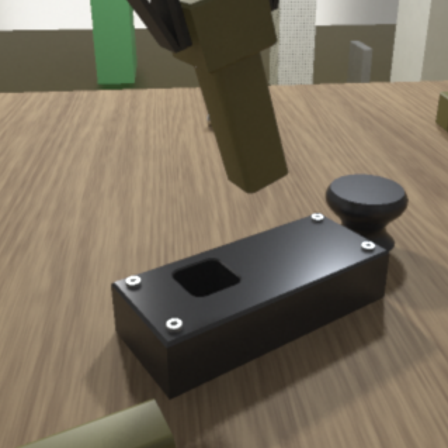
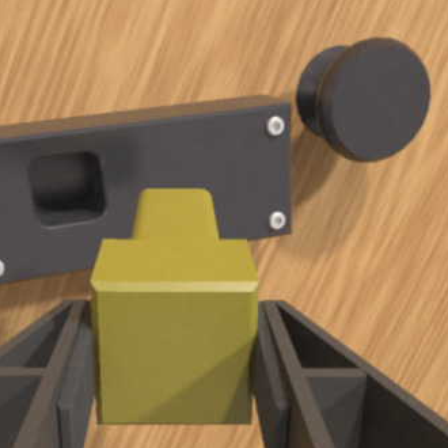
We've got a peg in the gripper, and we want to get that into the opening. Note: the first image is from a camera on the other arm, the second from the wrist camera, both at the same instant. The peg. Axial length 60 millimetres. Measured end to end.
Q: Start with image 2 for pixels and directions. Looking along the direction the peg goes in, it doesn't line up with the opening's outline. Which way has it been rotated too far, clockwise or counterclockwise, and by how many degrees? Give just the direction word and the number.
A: clockwise 4.6
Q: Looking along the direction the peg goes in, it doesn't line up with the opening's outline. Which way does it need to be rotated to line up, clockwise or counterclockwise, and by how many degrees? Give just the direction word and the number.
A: counterclockwise 4.6
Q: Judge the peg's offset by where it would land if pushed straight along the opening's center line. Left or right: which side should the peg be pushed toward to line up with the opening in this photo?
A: left
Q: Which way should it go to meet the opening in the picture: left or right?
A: Left
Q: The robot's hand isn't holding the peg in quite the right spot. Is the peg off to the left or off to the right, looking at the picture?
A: It's off to the right.
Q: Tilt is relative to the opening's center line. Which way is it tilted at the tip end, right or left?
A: right
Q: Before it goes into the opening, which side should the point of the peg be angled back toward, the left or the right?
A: It should be angled back toward the left.
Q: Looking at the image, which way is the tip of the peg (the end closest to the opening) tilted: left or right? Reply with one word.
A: right
